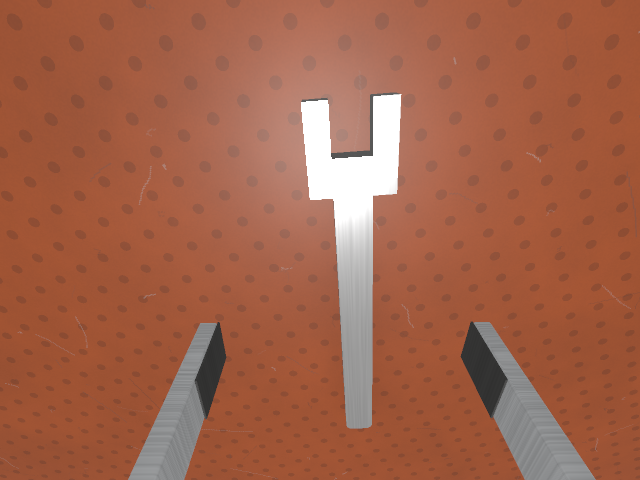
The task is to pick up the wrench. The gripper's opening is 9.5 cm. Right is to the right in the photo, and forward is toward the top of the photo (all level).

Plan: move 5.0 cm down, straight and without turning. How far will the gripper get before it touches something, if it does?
About 4.4 cm

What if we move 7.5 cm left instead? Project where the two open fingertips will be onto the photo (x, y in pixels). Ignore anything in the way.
[31, 340] and [274, 340]

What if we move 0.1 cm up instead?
[222, 342] and [466, 341]

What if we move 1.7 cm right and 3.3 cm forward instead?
[258, 269] and [534, 268]
